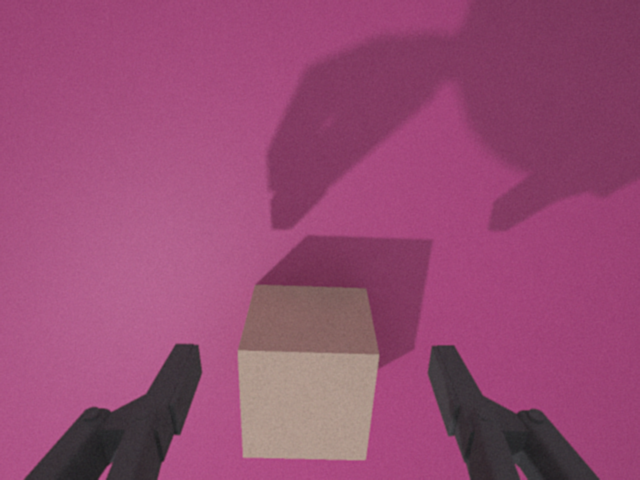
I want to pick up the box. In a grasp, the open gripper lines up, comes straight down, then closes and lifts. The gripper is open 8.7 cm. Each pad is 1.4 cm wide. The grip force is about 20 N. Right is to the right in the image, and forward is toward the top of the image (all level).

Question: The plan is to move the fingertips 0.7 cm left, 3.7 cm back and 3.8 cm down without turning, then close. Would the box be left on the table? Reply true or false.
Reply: false

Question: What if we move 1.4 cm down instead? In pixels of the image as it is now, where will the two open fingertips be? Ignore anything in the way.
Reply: (210, 334) and (421, 335)

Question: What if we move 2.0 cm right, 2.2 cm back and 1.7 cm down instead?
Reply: (262, 371) and (459, 372)

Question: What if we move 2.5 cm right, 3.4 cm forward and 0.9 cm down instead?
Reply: (265, 268) and (501, 270)
